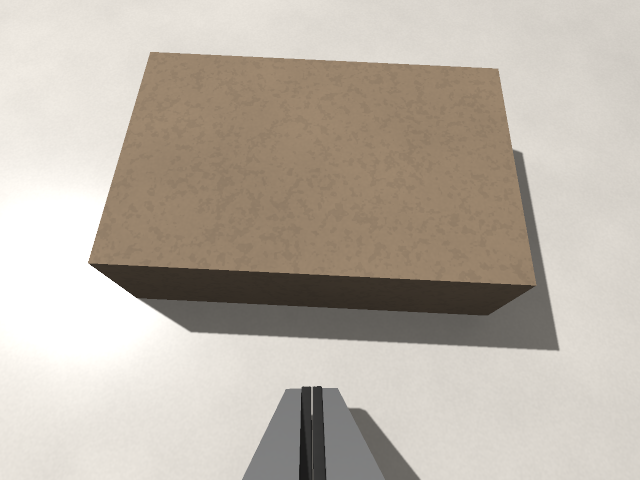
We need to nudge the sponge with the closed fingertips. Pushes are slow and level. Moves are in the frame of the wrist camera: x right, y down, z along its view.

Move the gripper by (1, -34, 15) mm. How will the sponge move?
It slides along with almost no turn.

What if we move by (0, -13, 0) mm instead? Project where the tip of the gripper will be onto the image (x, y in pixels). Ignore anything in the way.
(311, 343)
